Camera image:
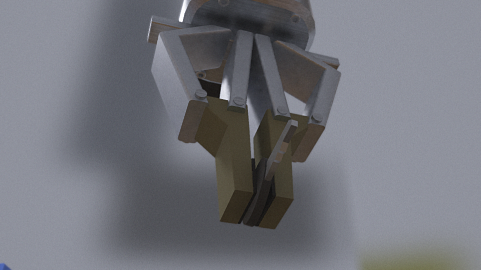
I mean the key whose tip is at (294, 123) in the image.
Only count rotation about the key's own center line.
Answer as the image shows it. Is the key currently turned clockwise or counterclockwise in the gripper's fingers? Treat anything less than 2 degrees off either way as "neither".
clockwise
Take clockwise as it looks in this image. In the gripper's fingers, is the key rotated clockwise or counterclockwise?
clockwise
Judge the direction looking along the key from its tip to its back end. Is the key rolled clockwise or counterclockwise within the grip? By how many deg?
clockwise, 10 degrees
